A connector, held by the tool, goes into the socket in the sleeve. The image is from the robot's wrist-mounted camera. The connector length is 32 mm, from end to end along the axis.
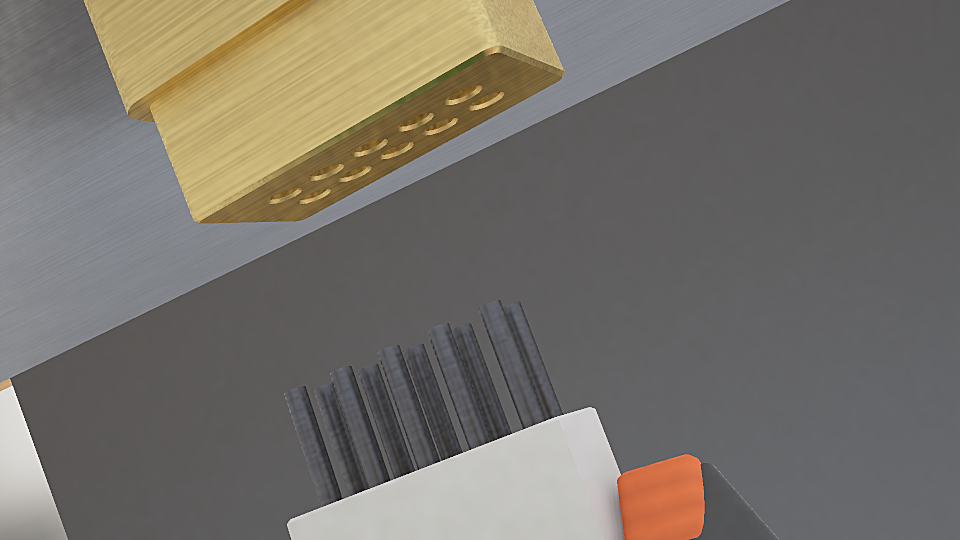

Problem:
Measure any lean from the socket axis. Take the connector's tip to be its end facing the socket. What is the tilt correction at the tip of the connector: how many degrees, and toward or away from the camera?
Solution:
5° toward the camera
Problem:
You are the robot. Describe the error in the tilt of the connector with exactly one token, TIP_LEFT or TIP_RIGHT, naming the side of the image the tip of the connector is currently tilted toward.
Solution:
TIP_RIGHT
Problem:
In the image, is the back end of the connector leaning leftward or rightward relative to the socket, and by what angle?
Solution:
Leftward, 3°
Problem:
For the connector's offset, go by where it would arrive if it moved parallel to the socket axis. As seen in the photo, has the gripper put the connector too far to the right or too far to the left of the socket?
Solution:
It has put it too far to the left.
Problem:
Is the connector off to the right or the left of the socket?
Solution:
It's off to the left.
